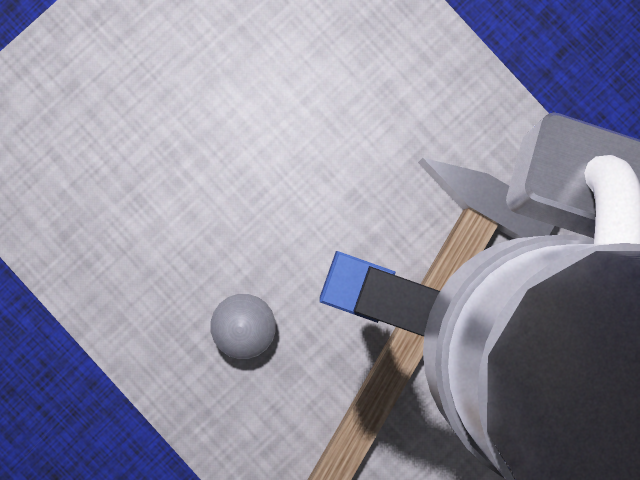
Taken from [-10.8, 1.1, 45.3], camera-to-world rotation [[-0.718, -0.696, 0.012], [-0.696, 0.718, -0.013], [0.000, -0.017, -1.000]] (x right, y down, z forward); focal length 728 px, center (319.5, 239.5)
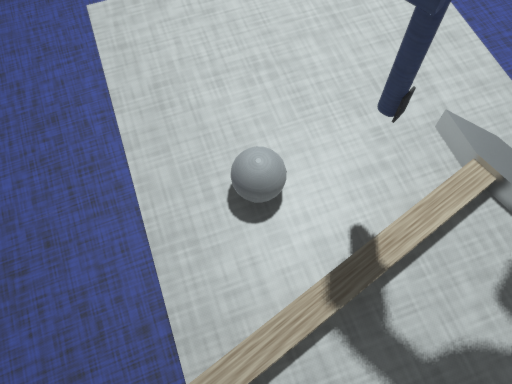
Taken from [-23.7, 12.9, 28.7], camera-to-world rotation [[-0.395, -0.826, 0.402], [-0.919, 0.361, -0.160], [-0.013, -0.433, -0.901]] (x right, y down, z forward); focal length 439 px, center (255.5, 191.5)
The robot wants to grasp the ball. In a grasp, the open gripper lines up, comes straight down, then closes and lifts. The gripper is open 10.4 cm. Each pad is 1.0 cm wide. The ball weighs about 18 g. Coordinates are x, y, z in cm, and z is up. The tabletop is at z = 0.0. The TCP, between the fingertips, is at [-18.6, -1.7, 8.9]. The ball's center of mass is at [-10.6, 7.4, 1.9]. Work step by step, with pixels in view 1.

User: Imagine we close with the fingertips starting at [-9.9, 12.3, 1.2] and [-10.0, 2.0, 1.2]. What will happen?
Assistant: Open fingertips: [179, 374] and [300, 252]
Their height above the table: 1.2 cm
Way in: clear.
The fingers overlap it by 2.7 cm from their tips.
Width at the pads: 3.8 cm
Once gripped, the pads press on it about 10° from head-on.
Weight: about 18 g
Center of mass: [243, 326], 0.7 cm horizontally from the middle of where it's gripped
The pads can hold that.
Answer: It's held firmly, and lifts cleanly.
